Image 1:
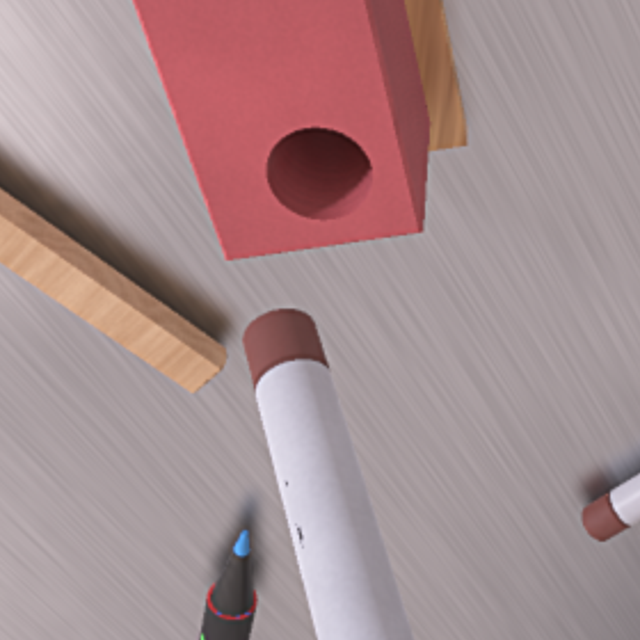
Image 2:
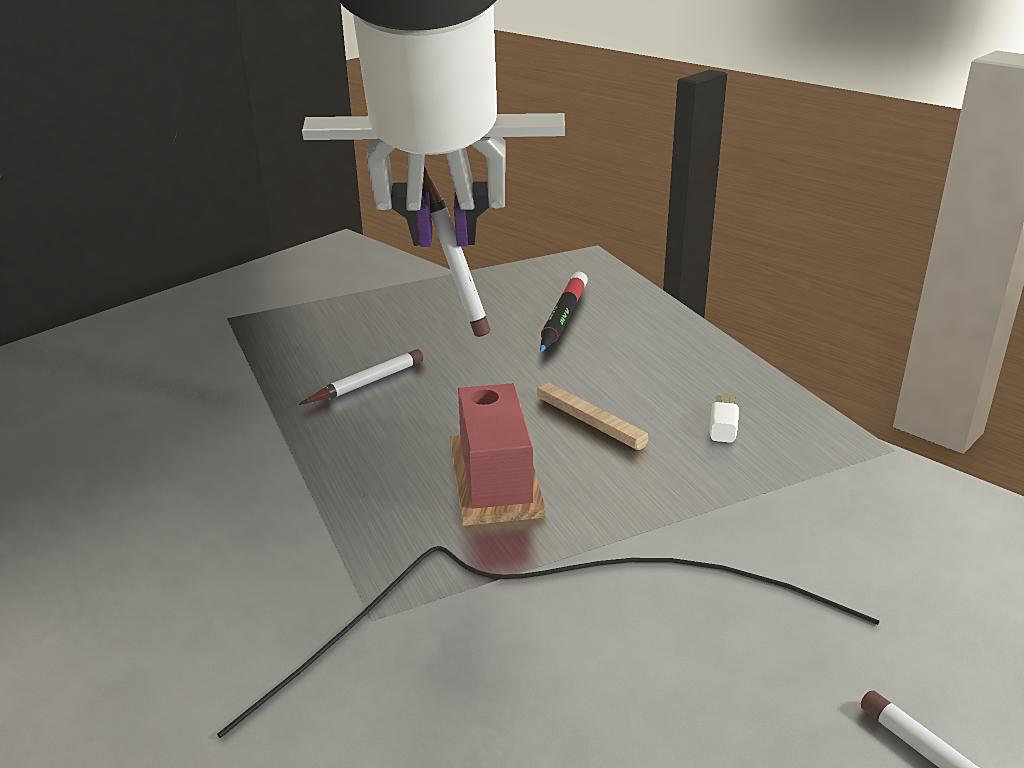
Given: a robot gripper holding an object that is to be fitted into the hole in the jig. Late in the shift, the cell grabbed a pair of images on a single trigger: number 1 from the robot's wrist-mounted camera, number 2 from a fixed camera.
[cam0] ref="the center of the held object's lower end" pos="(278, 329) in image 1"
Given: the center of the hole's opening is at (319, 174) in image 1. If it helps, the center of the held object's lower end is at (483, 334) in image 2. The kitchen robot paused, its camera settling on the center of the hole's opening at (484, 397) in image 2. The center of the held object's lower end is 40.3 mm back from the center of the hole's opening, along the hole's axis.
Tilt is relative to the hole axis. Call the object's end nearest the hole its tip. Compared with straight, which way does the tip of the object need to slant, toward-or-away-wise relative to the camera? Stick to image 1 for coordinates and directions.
Away from the camera
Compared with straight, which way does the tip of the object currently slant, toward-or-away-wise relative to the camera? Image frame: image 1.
Toward the camera
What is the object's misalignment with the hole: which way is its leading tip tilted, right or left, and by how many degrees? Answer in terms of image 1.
Left, 20 degrees
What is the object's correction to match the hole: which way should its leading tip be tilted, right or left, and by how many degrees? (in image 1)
Right, 20 degrees
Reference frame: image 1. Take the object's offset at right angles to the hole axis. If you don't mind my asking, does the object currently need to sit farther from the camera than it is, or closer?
farther
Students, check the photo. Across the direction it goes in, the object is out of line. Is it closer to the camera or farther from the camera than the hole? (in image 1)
Closer
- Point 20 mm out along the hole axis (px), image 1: (304, 250)
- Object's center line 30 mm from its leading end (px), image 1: (335, 531)
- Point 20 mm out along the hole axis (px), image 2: (483, 365)
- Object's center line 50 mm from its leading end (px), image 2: (451, 245)
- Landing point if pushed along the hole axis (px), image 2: (485, 399)
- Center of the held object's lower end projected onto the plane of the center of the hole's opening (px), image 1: (313, 161)
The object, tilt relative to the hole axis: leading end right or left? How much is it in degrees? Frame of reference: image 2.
Right, 17°
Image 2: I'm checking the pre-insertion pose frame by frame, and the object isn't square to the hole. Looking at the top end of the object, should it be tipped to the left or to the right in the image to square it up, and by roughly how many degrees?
To the right, about 17°
